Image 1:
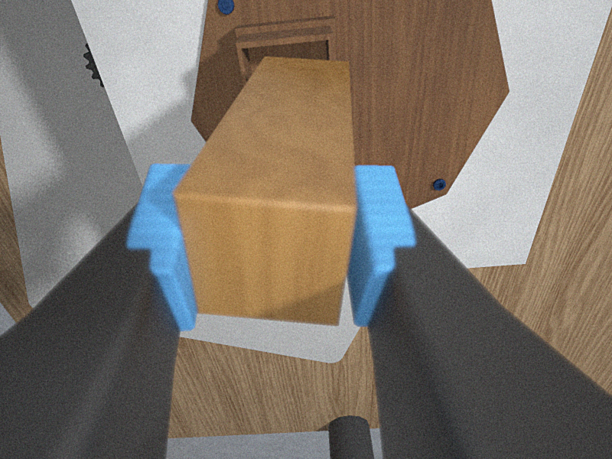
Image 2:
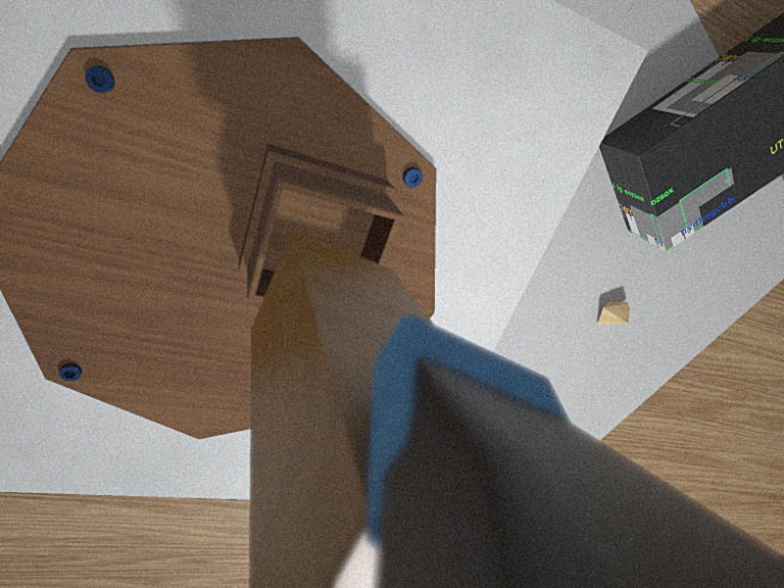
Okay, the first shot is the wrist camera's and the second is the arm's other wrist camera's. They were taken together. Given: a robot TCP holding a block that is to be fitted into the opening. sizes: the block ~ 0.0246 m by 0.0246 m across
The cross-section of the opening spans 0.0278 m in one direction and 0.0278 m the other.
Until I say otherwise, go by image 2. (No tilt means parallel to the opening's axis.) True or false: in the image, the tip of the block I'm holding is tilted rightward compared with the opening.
False

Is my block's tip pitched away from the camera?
Yes.

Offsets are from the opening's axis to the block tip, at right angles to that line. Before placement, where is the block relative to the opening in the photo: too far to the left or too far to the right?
It's too far to the left.

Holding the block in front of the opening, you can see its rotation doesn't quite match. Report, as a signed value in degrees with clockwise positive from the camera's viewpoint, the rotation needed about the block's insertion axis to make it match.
-7 degrees

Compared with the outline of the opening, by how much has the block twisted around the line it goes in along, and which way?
Clockwise, 7°.

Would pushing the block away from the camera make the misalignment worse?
Yes

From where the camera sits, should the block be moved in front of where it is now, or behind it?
in front

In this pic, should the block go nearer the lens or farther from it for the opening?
Nearer
